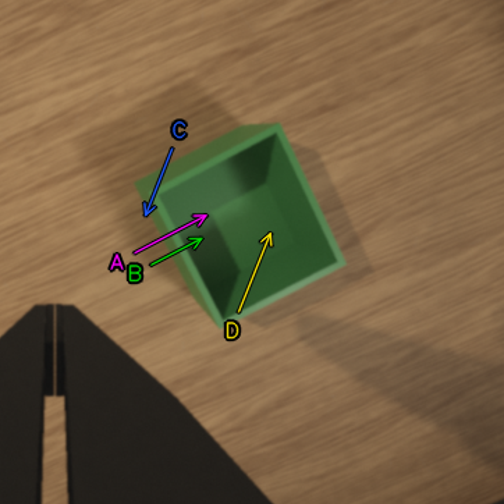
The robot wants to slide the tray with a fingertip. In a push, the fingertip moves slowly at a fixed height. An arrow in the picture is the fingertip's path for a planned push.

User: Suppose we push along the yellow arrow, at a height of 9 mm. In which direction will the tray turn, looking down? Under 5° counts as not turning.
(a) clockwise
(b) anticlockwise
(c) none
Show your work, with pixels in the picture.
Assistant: The push goes from [238, 312] to [270, 233].
In the picture, it goes mostly up.
The center of mass is at [228, 218]. Projected to the push's height, it's at [222, 215].
The push's line passes right of the center of mass.
Pushing up, right of the center of mass, turns it counterclockwise.
Answer: b
